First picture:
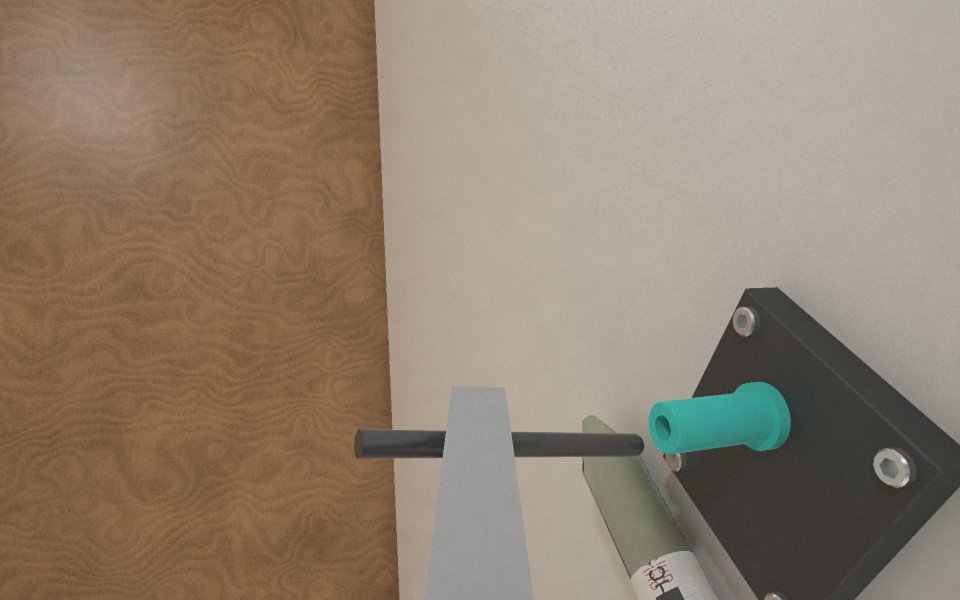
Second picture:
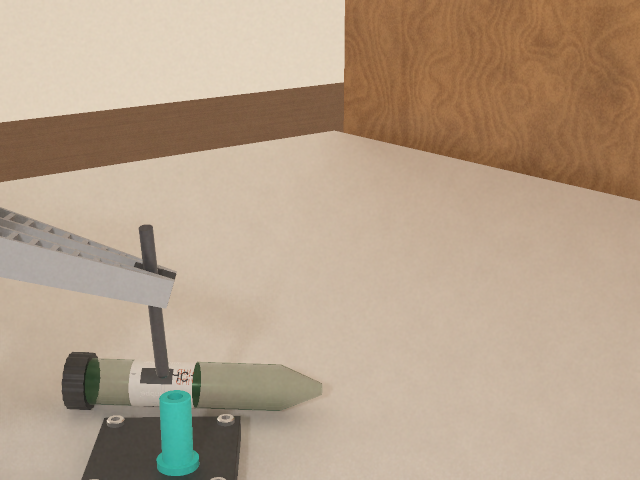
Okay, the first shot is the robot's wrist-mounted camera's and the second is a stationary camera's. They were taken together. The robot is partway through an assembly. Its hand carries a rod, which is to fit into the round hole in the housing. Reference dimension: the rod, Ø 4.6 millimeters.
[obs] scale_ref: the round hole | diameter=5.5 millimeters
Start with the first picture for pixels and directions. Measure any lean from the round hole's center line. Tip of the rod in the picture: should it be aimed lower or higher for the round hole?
higher

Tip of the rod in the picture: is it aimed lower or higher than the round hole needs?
lower

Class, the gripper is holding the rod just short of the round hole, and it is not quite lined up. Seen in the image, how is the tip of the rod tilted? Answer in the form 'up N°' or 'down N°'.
down 6°

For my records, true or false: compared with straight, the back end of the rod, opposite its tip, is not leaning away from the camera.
True

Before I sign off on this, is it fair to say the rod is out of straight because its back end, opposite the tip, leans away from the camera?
No

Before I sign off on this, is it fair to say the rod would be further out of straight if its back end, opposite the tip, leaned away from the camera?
No

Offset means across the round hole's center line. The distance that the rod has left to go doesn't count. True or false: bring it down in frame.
False

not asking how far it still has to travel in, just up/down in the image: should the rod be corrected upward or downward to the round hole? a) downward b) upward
b

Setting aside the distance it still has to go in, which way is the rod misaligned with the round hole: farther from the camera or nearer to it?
Nearer

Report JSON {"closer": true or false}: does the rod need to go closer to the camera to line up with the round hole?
{"closer": false}
